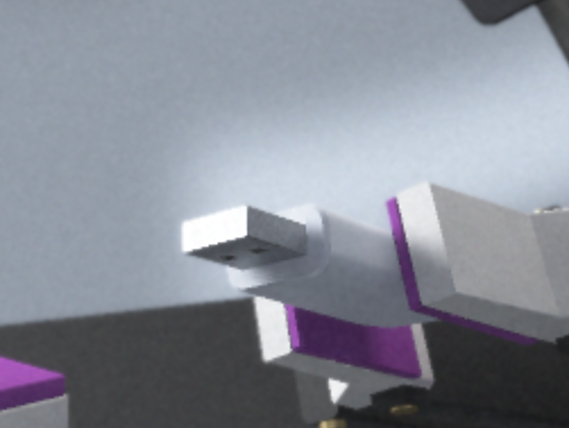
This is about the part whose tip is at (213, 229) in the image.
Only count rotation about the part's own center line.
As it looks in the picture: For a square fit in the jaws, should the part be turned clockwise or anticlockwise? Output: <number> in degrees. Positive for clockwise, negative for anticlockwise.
-9

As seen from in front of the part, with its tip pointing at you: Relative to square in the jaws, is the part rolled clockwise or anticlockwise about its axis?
Clockwise

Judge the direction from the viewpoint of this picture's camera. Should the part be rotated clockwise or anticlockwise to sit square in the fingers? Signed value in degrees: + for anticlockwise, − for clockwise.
+9

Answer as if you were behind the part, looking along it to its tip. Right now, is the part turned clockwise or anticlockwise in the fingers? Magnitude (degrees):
Anticlockwise, 9 degrees
